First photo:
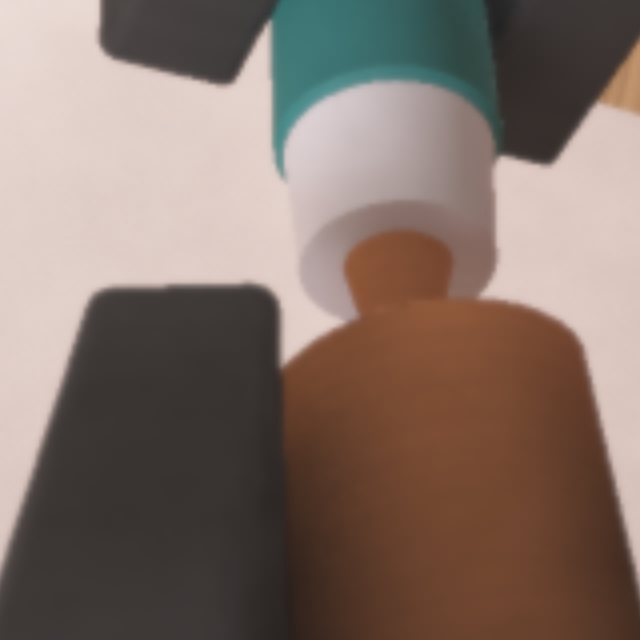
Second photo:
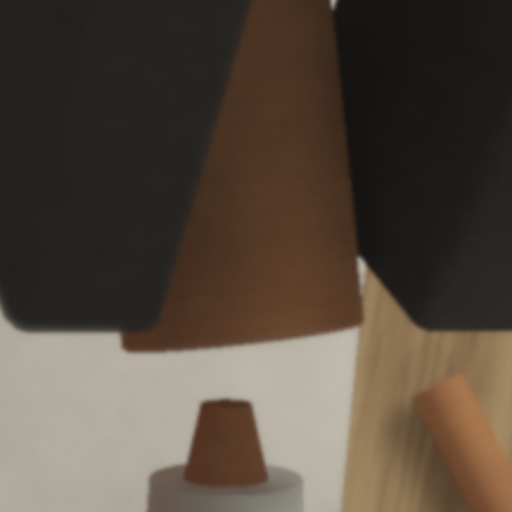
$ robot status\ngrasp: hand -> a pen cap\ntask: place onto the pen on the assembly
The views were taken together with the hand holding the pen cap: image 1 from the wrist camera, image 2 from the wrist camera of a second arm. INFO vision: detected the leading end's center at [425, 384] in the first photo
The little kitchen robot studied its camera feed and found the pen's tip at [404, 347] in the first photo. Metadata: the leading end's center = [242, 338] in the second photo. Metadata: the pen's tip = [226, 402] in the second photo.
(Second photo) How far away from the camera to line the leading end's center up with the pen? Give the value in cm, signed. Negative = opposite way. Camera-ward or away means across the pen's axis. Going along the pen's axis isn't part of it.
0.4

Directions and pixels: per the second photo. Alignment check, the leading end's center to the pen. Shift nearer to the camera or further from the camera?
Further

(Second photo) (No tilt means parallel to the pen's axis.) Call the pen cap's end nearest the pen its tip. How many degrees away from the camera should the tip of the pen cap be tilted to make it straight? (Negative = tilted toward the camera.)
3°

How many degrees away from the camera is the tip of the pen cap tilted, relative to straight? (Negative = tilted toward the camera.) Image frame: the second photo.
-3°
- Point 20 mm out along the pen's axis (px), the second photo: [228, 119]
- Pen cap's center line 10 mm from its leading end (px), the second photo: [226, 191]
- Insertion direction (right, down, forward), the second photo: [0.00, 0.99, 0.15]
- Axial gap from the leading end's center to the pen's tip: 0.5 cm
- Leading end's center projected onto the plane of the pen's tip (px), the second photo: [242, 412]
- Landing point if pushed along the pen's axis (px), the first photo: [418, 302]

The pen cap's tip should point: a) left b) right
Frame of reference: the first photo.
b

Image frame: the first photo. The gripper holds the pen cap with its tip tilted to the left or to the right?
The tip is tilted to the left.

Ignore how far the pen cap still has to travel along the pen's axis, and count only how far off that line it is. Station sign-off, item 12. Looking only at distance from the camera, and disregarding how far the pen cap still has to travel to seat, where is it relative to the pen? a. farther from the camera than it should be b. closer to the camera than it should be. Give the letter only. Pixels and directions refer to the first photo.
b

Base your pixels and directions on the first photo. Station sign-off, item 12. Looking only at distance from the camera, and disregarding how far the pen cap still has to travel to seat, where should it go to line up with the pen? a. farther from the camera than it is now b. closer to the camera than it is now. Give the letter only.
a
